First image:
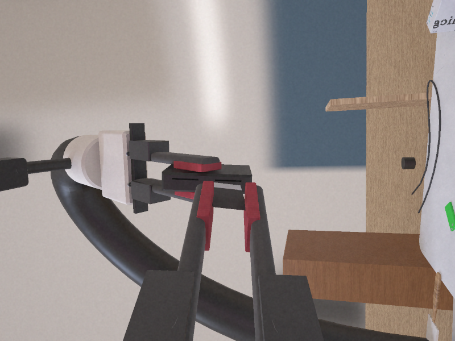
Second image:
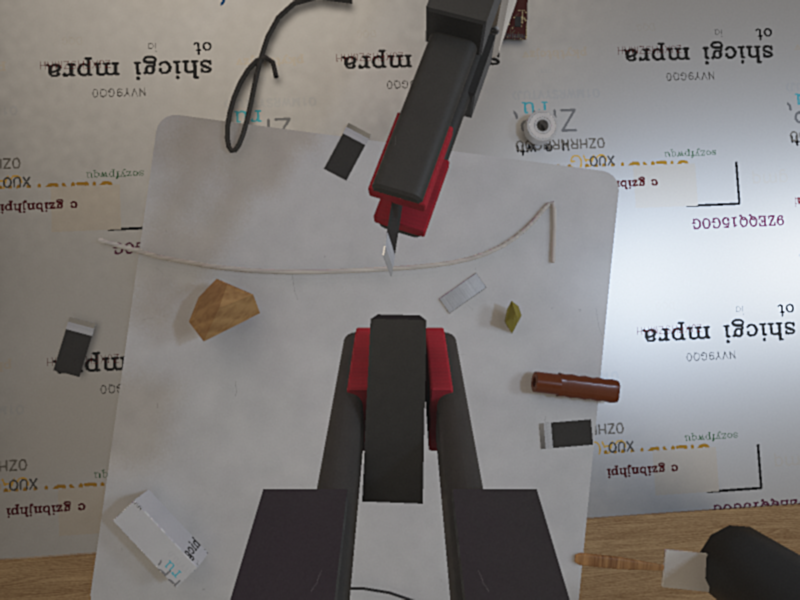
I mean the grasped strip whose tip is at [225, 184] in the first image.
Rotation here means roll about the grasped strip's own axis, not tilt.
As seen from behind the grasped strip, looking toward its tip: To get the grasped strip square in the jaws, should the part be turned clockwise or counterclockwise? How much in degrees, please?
Counterclockwise, 6.3°
